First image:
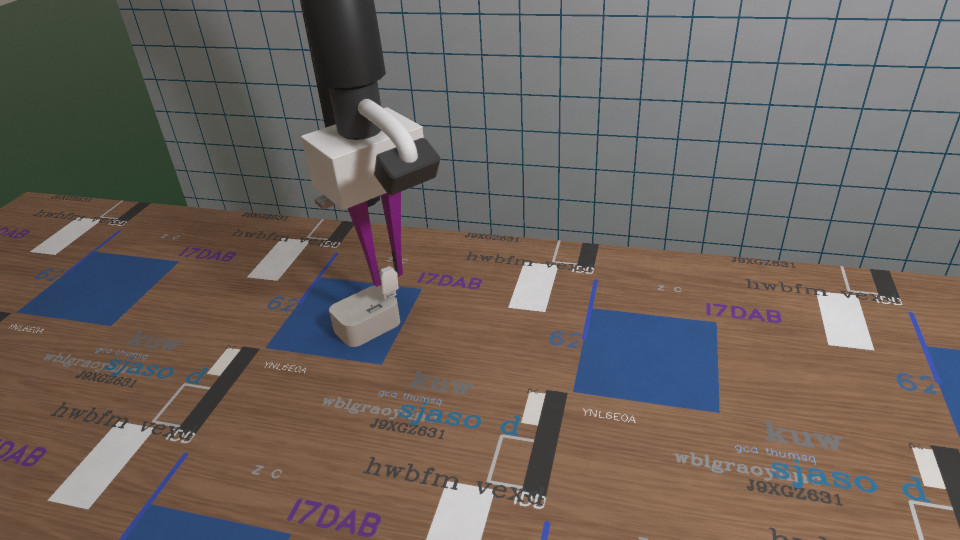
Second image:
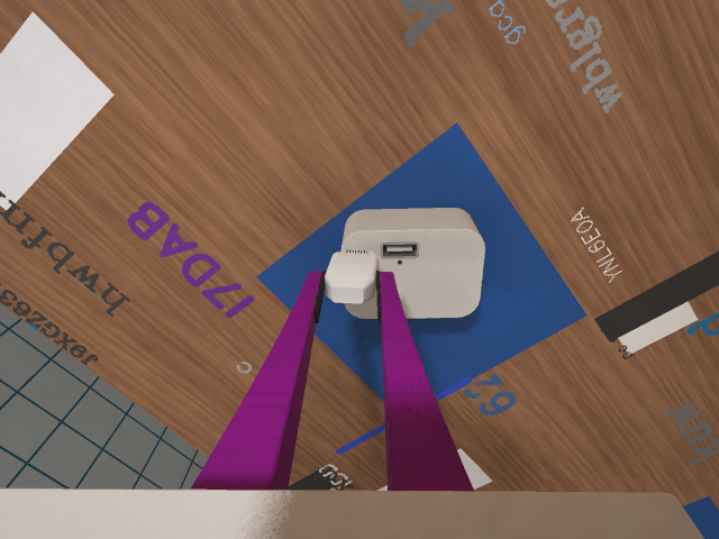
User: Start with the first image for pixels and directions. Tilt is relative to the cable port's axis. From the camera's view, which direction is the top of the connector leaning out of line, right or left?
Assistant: Right
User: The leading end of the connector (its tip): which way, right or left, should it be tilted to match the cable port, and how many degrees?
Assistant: Right, 4°
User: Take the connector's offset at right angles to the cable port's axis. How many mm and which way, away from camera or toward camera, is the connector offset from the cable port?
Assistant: 6.9 mm away from the camera.
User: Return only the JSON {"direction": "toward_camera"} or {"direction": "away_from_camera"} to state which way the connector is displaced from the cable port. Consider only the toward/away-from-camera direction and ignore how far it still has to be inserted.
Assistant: {"direction": "away_from_camera"}
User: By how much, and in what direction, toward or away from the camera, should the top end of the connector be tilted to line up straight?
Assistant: 2° toward the camera
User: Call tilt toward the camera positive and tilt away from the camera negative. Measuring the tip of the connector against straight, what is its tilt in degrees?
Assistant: +2°
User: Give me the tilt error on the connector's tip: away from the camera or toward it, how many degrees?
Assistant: Toward the camera, 2°
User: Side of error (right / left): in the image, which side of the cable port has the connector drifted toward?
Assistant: Right
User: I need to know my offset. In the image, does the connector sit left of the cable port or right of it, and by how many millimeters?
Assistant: Right of it, 16.4 mm
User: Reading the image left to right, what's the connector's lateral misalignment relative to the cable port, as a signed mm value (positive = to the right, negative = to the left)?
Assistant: +16.4 mm
